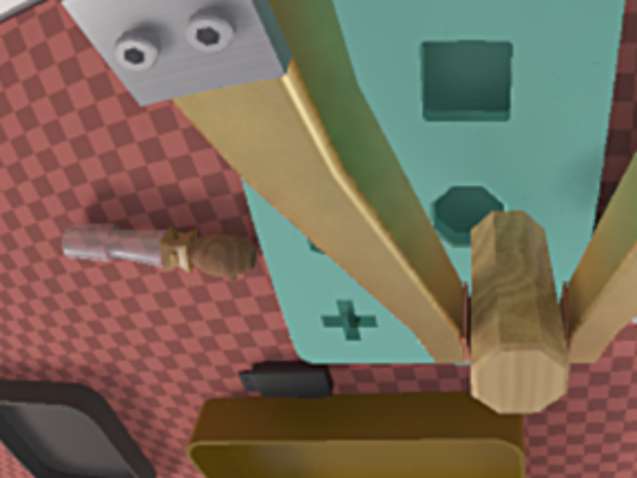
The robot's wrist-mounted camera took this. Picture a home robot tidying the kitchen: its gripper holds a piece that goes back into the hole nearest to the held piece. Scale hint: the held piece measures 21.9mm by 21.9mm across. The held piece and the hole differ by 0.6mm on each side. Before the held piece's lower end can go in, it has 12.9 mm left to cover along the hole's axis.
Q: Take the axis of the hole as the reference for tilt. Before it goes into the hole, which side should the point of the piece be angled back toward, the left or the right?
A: It should be angled back toward the right.

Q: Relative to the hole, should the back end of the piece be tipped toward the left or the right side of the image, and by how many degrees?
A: Toward the left side, 2 degrees

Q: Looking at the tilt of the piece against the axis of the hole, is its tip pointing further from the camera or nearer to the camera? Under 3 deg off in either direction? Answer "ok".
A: Further

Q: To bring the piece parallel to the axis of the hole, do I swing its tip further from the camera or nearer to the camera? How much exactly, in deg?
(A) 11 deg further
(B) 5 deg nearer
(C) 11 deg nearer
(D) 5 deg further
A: B

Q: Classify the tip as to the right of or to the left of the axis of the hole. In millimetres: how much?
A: 12.7 mm right

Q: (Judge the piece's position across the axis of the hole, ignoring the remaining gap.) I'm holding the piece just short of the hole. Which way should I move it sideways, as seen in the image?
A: Left.

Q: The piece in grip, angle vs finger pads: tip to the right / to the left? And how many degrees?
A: 3 deg left
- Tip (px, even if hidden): (508, 240)
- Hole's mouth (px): (468, 217)
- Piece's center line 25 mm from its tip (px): (512, 287)
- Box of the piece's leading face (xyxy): [475, 212, 540, 266]
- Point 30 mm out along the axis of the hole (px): (463, 276)
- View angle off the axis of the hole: 34 deg
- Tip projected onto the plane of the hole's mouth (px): (507, 216)
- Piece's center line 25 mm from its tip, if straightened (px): (508, 294)
